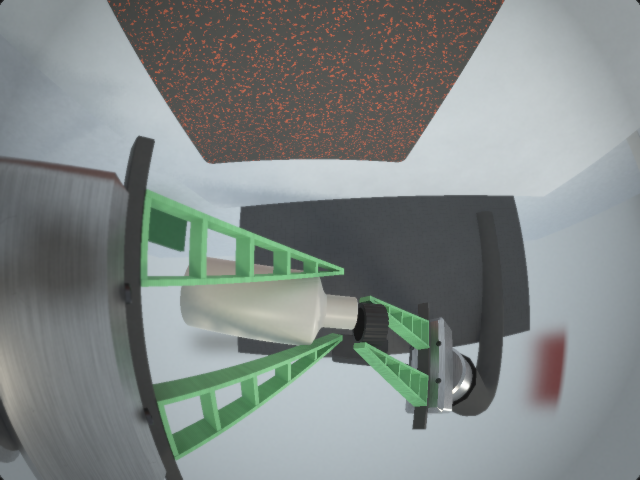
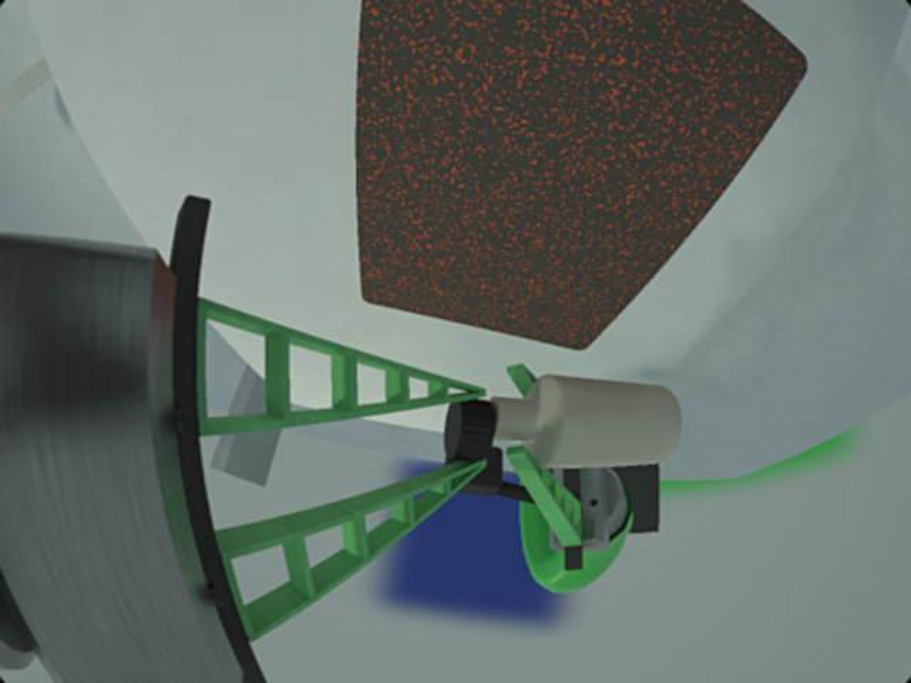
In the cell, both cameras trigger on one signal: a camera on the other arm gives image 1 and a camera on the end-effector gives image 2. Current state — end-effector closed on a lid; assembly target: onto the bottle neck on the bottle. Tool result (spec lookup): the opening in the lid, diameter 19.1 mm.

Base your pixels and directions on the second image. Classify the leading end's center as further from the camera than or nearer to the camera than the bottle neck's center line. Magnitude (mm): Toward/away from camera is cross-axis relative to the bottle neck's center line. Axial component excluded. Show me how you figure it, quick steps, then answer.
Leading end at [483, 430], bottle neck at [490, 418]
Gap along the axis ≈ 3.9 mm
Pushed straight on, it lands at [492, 431]
Its miss has a component of 2.7 px nearer to the camera
Scale that way ≈ 0.76 px/mm
Offset = 2.7 / 0.76 = 3.6 mm
Answer: 3.6 mm nearer
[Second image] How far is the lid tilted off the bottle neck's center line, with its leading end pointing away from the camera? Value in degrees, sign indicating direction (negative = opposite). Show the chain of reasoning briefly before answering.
If it were straight, the lid would be seen about 73° from end-on
It's seen about 70° from end-on
Its rear end leans 73 - 70 = 3° nearer to the camera, so its leading end points further from the camera
Answer: 3
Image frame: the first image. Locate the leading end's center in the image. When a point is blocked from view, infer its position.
[358, 324]
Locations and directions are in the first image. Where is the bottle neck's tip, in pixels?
[353, 313]
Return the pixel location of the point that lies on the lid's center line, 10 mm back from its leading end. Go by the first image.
[375, 325]
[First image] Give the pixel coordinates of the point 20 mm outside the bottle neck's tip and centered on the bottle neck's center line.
[387, 315]
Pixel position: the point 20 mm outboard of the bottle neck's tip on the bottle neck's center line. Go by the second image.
[442, 414]
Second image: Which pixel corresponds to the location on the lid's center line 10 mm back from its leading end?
[458, 428]
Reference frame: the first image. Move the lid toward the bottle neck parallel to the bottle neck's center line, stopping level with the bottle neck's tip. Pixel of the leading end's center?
[352, 323]
